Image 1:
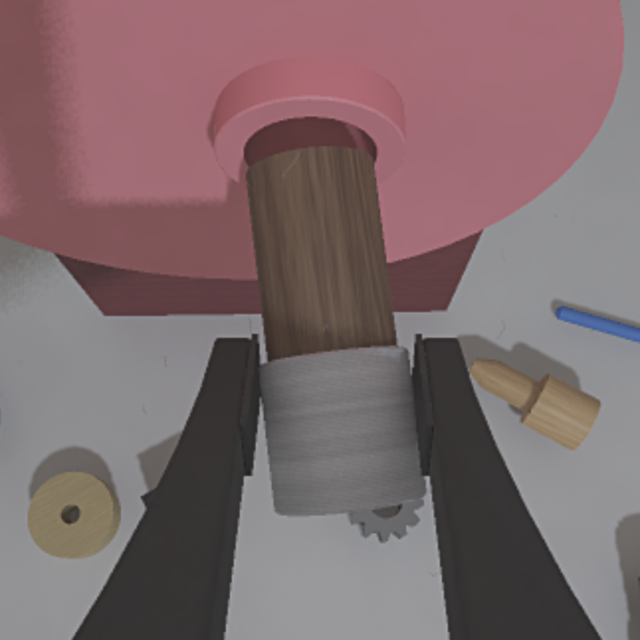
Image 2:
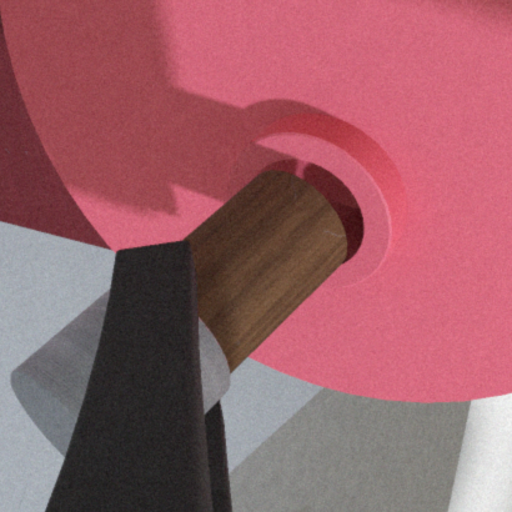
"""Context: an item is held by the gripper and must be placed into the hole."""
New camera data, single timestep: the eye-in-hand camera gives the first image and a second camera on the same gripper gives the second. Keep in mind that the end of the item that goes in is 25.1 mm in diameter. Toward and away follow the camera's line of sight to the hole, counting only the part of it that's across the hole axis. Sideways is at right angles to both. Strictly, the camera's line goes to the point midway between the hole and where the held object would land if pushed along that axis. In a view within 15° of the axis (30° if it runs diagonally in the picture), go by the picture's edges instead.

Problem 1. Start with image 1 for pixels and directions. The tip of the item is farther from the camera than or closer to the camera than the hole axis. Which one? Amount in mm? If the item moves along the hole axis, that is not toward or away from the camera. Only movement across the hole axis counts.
Farther, 0.3 mm
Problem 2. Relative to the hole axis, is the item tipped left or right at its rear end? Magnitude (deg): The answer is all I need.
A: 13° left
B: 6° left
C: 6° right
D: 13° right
C
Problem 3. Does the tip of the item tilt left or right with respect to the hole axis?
Left
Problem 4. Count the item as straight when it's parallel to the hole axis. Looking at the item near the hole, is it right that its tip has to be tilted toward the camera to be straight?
No
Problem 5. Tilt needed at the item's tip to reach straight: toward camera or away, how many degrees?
Away, 12°
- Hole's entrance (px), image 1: (310, 155)
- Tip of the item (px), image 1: (309, 170)
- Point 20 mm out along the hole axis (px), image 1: (312, 249)
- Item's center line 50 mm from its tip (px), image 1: (341, 425)
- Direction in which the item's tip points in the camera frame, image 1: [-0.12, -0.99, 0.08]
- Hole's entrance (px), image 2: (304, 216)
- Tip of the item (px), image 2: (296, 222)
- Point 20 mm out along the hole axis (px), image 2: (257, 271)
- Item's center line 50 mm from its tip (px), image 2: (124, 380)
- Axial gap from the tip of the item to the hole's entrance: 3.0 mm
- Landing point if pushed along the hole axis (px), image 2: (303, 215)
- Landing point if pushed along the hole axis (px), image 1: (309, 156)
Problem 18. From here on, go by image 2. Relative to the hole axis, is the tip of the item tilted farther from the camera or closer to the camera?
Closer
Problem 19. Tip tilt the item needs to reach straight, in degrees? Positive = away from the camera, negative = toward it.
+12°
